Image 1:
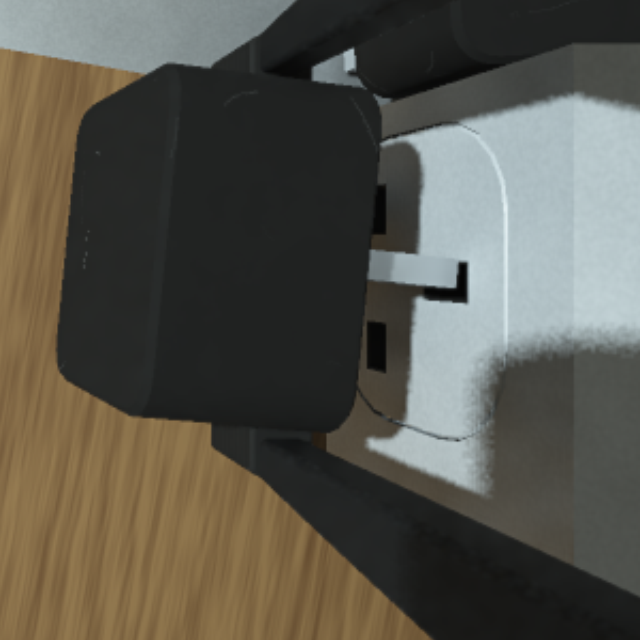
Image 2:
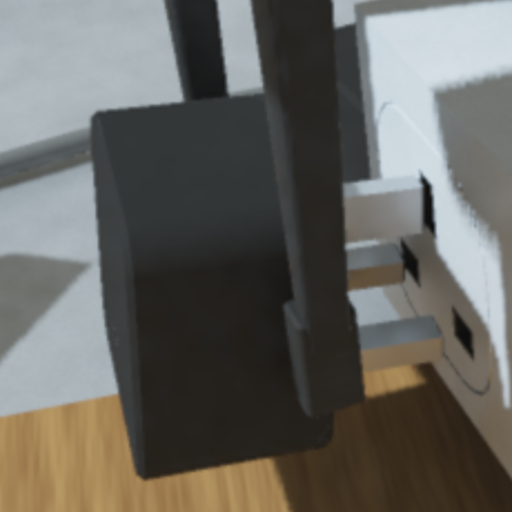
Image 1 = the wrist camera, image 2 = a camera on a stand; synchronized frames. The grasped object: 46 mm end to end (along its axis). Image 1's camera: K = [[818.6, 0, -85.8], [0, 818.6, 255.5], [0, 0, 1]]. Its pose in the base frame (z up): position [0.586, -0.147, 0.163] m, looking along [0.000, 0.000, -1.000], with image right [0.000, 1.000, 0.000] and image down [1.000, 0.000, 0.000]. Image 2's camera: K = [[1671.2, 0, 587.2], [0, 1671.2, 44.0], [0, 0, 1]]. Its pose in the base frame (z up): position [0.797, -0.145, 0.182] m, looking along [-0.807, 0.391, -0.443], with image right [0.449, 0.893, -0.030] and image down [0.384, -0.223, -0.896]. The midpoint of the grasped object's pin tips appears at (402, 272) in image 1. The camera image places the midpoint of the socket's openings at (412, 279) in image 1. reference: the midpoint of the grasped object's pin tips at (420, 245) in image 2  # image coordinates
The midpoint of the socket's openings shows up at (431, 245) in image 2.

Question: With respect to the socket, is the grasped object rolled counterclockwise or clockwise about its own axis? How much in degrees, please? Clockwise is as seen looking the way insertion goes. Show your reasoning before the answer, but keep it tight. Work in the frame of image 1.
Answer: Across its tip, its midline runs from (393, 366) to (411, 178)
Matched to the socket, that would run from (393, 366) to (411, 178)
So it's rolled about 0°
Answer: 0°

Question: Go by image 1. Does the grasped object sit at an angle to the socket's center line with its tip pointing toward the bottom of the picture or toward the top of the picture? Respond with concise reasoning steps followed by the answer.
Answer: Tip at (402, 272)
30 mm back along its center line: (210, 251)
If it were straight, that would be at (202, 272)
The difference has a component of 19.7 px toward the top of the picture
At about 6.75 px/mm, that's 19.7 / 6.75 = 2.9 mm
Its back end leans asin(2.9 / 30) = 6° that way, so its tip points toward the bottom of the picture
Answer: Down

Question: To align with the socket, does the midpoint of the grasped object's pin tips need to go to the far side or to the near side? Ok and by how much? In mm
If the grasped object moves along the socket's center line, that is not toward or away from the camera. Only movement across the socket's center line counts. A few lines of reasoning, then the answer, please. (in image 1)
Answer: Image 1: tip at (402, 272), socket at (412, 279)
Image 2: tip at (420, 245), socket at (431, 245)
Let g be the gap along the axis, d the offset away from image 1's camera, and s the offset downward in image 1
s ≈ -1.2 mm
In image 1 it looks 1.3 mm out along the axis: 0.85 g + 0.52 d = 1.3
In image 2 it looks -0.5 mm across the axis (down is positive): 0.84 d + 0.54 s = -0.5
Solving: g = 1.4 mm, d = 0.2 mm
Answer: Near side, 0.2 mm

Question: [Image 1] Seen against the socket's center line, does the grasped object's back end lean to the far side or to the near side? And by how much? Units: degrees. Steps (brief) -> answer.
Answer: If it were straight, the grasped object would be seen about 59° from end-on
It's seen about 54° from end-on
Its back end leans 59 - 54 = 5° to the near side, so its tip points to the far side
Answer: Near side, 5°
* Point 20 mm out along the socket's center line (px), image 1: (278, 279)
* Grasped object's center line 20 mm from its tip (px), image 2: (292, 264)
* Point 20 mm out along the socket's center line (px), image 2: (307, 281)
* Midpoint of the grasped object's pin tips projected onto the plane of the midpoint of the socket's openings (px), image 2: (428, 243)
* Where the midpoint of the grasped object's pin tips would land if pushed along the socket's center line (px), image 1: (411, 272)
